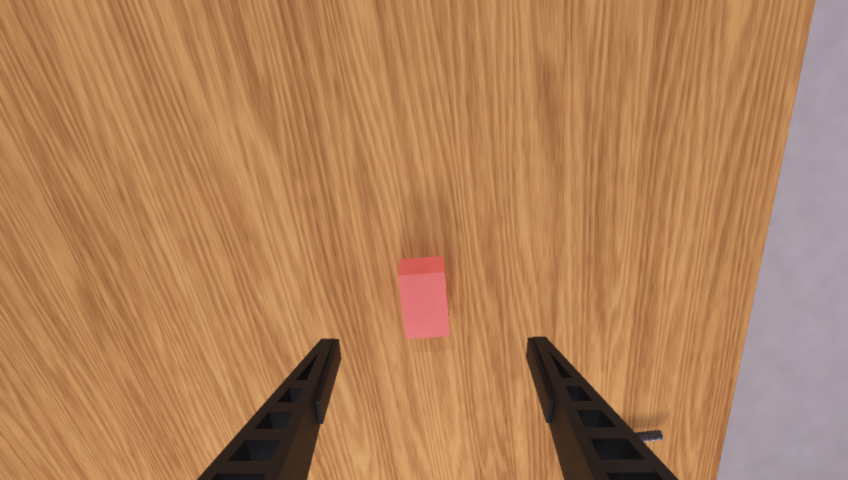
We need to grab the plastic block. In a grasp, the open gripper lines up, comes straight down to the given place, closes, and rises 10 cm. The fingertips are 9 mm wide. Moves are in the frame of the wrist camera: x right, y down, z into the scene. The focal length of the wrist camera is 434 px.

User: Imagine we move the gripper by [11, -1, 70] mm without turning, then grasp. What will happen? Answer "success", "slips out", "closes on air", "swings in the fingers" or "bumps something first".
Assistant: success

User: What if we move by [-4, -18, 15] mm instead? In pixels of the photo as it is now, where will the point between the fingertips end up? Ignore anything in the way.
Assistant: [420, 289]

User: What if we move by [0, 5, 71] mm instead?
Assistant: [430, 322]
